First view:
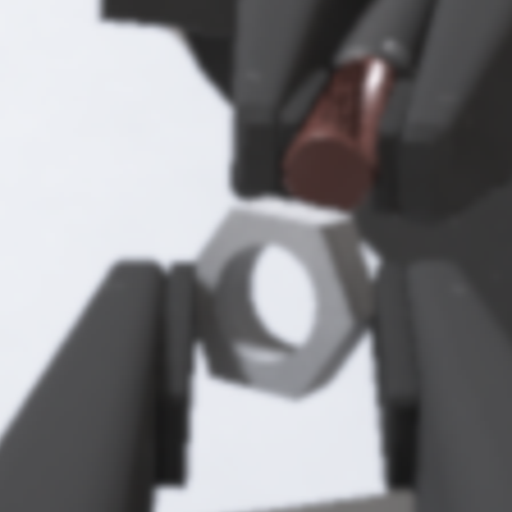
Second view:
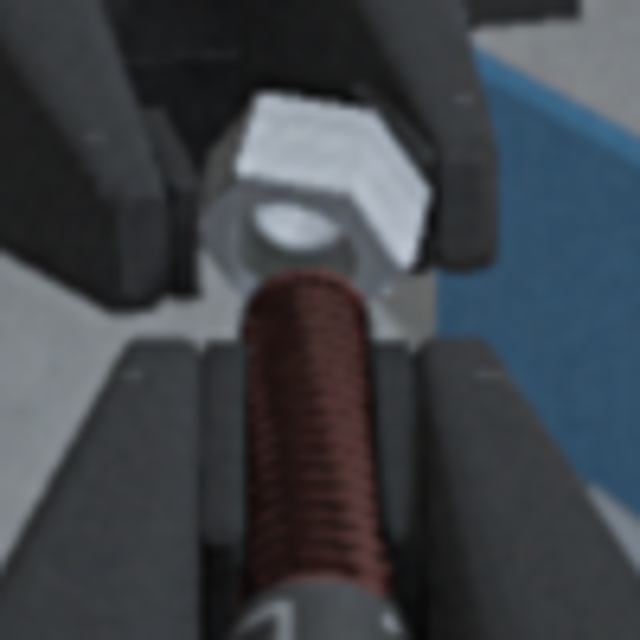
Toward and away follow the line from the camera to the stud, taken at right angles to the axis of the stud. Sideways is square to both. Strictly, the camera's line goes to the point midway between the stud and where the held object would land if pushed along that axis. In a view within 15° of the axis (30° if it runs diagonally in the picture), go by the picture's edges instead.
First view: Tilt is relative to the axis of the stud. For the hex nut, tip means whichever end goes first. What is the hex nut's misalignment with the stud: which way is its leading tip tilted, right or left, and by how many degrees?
Right, 19 degrees

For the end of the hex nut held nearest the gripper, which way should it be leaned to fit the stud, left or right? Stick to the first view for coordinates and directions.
right

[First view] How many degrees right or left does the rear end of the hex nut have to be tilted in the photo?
19° right.

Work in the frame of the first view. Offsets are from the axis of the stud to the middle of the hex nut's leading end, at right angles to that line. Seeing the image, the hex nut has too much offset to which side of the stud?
The right

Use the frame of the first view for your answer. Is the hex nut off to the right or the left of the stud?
It's off to the right.

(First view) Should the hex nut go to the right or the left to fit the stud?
It should go to the left.

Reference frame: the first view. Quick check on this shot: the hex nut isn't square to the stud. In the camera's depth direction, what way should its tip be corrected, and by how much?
Toward the camera, 9°

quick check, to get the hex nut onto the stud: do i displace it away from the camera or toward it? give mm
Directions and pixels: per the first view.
toward the camera, 4 mm
